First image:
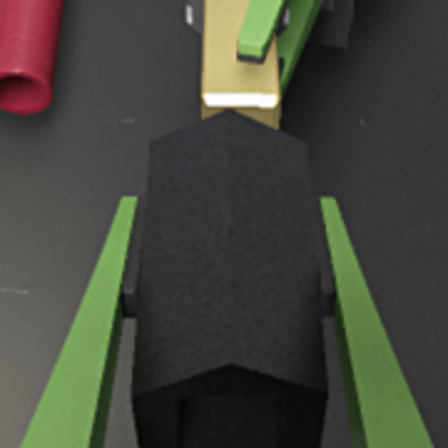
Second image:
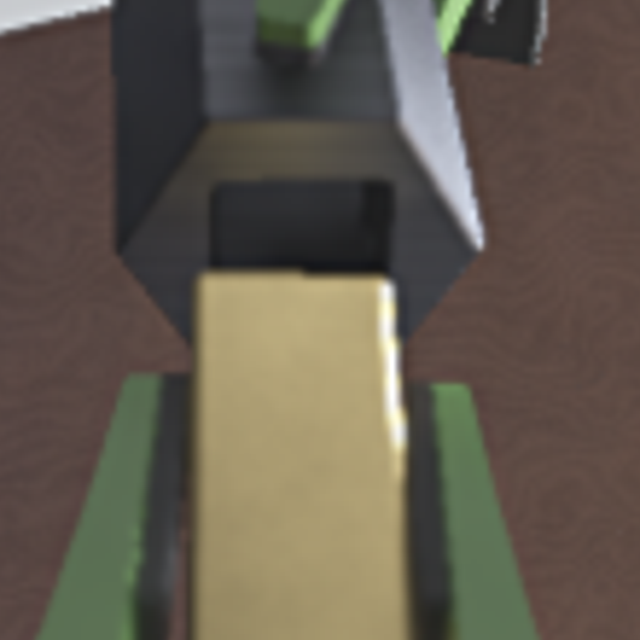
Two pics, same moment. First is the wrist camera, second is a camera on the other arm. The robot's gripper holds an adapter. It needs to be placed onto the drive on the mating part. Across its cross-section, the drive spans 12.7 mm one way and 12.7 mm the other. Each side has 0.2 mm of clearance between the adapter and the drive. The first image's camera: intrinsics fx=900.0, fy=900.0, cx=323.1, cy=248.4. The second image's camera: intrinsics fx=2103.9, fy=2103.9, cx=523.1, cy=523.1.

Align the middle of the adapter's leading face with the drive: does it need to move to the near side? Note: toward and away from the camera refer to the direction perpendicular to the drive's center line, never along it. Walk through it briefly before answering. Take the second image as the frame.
The second image: leading end at (302, 252), drive at (287, 341)
The first image: leading end at (229, 173), drive at (240, 130)
Let g be the gap along the axis, d the offset away from the second image's camera, and s the offset to the right in the second image
s ≈ 1.2 mm
In the second image it looks 6.3 mm out along the axis: 0.64 g - 0.76 d + 0.01 s = 6.3
In the first image it looks -1.9 mm across the axis (right is positive): -1.0 d + 0.08 s = -1.9
Solving: g = 12.2 mm, d = 2.0 mm
=> Yes
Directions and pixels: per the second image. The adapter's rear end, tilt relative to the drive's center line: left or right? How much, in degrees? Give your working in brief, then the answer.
Leading end at (302, 252)
20 mm back along its center line: (284, 95)
If it were straight, that would be at (295, 96)
The difference has a component of 11.2 px left
At about 12.72 px/mm, that's 11.2 / 12.72 = 0.9 mm
Its rear end leans asin(0.9 / 20) = 3° that way, so its leading end points right
=> Left, 3 degrees
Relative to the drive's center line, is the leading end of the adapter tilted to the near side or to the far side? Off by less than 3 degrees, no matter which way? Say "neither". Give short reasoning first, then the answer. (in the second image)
Leading end at (302, 252)
20 mm back along its center line: (284, 95)
If it were straight, that would be at (295, 96)
The difference has a component of 1.3 px to the near side
At about 10.75 px/mm, that's 1.3 / 10.75 = 0.1 mm
Its rear end leans asin(0.1 / 20) = 0° that way
=> neither
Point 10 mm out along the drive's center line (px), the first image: (241, 170)
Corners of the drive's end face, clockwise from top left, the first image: (207, 103), (274, 104), (272, 155), (208, 154)
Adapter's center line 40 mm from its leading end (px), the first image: (230, 395)
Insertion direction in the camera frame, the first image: [-0.07, -0.72, 0.69]
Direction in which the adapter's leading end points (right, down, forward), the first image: [-0.07, -0.75, 0.65]
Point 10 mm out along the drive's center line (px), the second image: (284, 250)
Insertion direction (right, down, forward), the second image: [0.10, 0.71, -0.70]
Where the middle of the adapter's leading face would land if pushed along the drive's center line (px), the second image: (306, 362)
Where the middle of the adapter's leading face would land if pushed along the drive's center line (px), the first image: (229, 123)
